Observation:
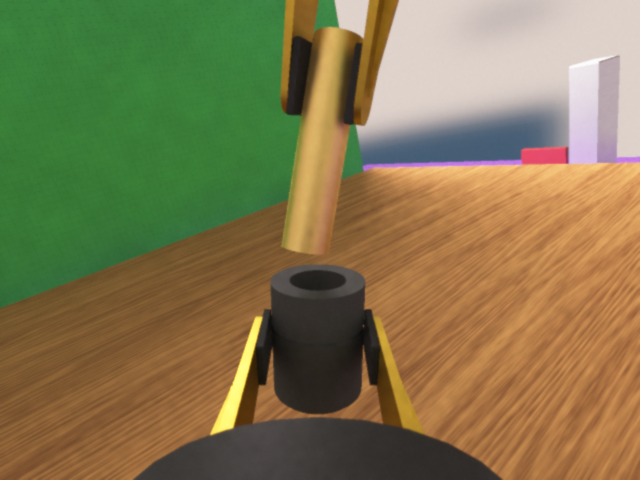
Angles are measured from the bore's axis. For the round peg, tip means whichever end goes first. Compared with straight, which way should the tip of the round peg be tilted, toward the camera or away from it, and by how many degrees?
Away from the camera, 8°
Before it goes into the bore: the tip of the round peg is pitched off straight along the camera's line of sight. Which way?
Toward the lens
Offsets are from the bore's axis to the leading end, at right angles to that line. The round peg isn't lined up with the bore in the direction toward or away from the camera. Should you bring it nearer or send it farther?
Farther
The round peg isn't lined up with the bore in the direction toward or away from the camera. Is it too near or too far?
Too near
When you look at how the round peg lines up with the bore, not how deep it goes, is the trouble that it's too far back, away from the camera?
No
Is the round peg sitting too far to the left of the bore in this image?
Yes
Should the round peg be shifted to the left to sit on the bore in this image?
No
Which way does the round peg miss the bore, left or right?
left
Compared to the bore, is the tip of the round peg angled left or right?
Left.
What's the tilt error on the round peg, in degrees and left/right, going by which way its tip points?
9° left
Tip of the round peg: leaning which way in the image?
Left
